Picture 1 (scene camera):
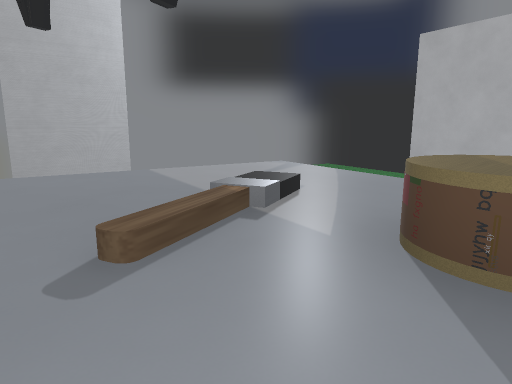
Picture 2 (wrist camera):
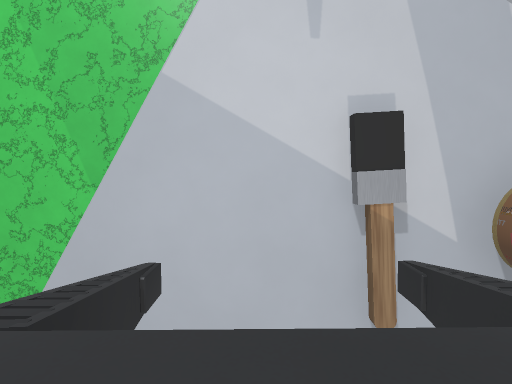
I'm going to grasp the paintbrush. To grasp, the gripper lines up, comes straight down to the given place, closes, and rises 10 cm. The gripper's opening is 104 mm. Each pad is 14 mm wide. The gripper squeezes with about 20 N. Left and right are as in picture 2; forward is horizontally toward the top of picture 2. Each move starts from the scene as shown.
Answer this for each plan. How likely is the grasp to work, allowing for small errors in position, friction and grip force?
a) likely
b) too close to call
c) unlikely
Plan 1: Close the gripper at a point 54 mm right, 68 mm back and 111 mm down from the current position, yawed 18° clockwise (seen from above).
b
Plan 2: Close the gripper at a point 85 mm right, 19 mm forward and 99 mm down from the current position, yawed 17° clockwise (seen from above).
c
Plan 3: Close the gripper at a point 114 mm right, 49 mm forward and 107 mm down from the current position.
a
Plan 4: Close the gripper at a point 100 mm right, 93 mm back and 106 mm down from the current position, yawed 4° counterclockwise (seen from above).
c
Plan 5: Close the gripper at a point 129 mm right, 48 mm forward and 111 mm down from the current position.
c
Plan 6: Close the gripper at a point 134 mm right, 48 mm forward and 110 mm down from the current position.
c
